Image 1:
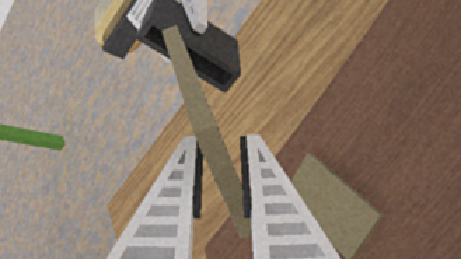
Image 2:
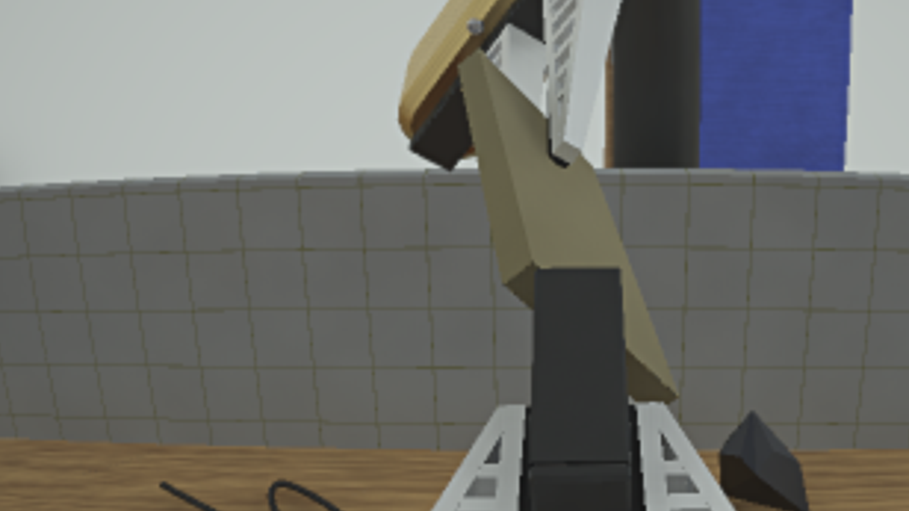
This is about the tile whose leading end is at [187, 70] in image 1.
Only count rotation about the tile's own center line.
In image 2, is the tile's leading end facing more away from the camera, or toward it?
Toward
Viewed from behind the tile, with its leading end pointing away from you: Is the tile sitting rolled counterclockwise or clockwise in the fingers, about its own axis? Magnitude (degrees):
Counterclockwise, 17.8°
